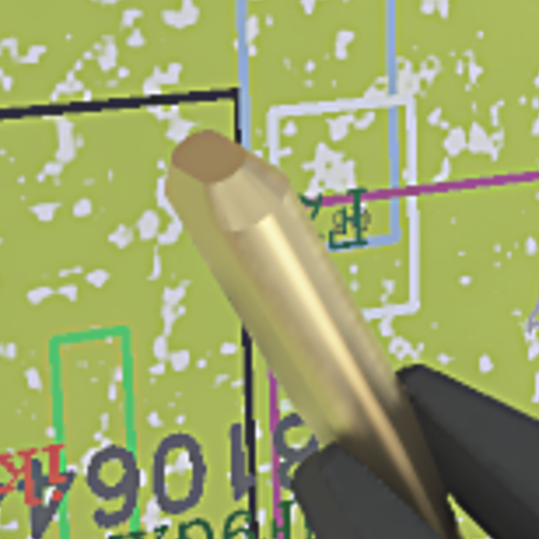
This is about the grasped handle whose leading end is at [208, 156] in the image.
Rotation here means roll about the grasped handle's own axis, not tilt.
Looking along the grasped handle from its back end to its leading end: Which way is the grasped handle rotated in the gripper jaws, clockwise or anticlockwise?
Anticlockwise
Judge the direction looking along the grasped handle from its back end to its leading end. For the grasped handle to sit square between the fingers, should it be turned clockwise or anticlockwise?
Clockwise
